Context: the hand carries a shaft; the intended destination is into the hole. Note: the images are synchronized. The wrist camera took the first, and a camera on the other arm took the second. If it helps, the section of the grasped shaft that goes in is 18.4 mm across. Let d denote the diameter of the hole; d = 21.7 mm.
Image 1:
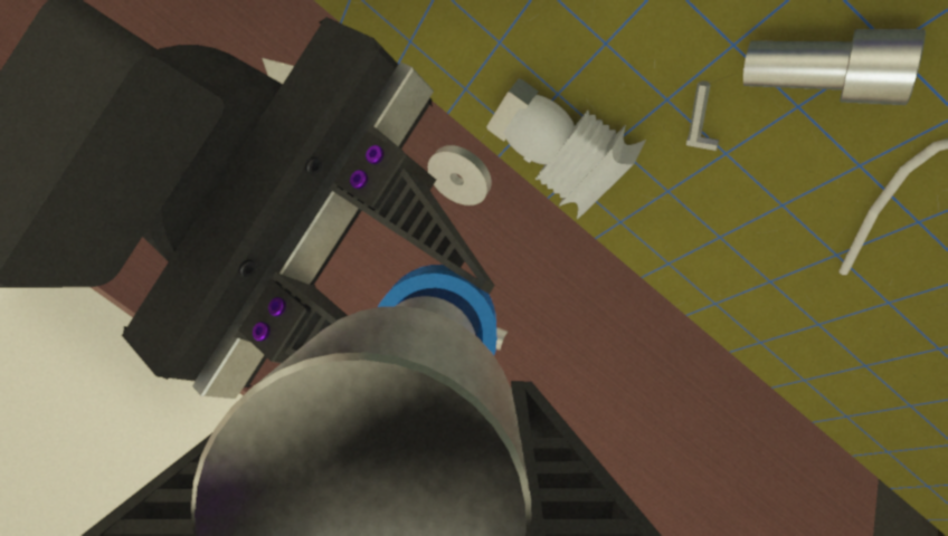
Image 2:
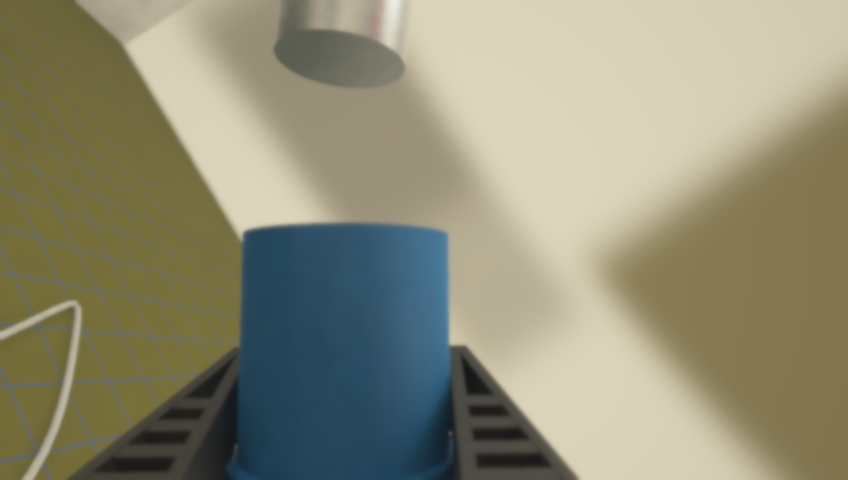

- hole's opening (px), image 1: (433, 337)
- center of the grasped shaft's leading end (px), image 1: (425, 347)
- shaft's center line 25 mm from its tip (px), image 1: (409, 390)
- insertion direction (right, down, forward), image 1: [-0.02, -0.02, 1.00]
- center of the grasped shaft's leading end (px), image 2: (340, 62)
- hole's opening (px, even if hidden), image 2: (348, 235)
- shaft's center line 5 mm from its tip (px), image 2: (344, 28)
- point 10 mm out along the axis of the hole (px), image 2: (348, 165)
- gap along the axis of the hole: 24.6 mm
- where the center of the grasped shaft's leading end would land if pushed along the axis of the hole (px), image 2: (339, 234)
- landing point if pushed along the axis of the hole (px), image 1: (431, 330)

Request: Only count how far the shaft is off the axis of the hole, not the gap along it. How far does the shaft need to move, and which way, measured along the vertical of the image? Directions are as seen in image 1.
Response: 1.5 mm toward the bottom

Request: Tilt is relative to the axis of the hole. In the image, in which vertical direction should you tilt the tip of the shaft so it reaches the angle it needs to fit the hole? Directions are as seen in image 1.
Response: Down

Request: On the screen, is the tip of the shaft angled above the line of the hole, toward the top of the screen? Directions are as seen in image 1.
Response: Yes

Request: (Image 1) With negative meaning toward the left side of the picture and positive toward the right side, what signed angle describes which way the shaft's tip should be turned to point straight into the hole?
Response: -2°

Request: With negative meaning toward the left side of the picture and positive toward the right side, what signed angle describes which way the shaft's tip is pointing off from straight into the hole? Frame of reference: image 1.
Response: +2°

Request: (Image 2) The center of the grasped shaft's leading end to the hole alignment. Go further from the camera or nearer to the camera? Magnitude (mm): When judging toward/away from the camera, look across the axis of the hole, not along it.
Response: 1.0 mm further

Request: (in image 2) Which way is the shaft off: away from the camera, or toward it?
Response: toward
